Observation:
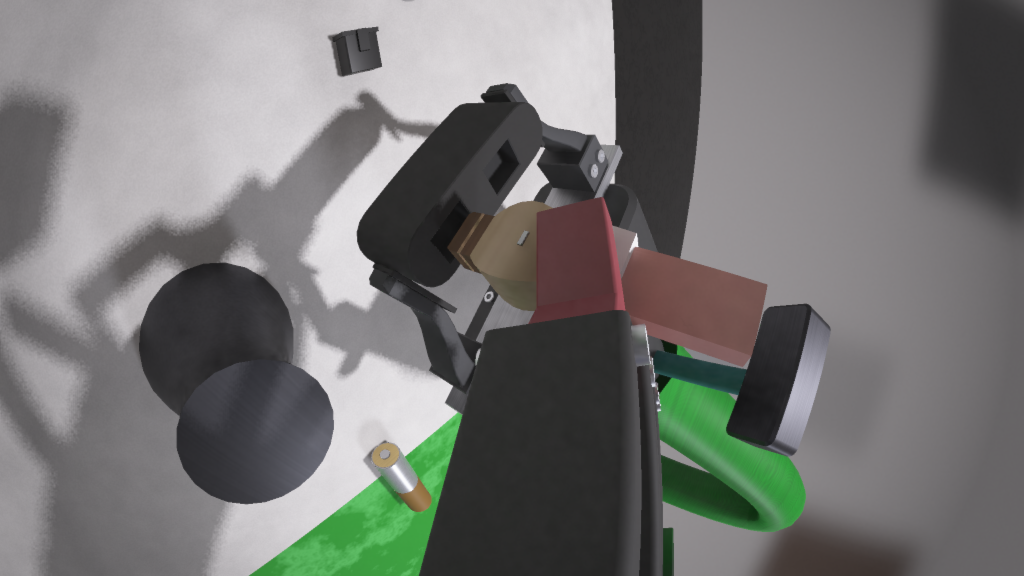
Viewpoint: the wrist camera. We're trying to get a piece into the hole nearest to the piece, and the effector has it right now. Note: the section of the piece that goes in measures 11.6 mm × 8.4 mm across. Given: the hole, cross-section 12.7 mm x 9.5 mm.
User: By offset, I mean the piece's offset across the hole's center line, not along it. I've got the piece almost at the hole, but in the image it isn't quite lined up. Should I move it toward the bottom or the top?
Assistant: top
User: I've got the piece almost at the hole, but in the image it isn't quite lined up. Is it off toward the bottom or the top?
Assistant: bottom
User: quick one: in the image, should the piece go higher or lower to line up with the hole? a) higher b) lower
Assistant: a
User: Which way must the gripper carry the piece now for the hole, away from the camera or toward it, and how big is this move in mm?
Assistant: Toward the camera, 1.6 mm.
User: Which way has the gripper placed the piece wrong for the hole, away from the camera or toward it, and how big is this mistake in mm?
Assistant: Away from the camera, 1.6 mm.
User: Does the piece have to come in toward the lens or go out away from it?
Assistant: in
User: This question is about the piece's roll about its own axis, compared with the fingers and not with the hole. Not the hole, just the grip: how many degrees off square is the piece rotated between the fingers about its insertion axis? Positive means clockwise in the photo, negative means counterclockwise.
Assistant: 5°
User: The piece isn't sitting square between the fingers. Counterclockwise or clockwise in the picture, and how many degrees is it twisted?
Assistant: Clockwise, 5°
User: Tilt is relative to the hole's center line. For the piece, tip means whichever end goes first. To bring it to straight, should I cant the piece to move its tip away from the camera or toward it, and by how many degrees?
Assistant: Tip away from the camera, 2°
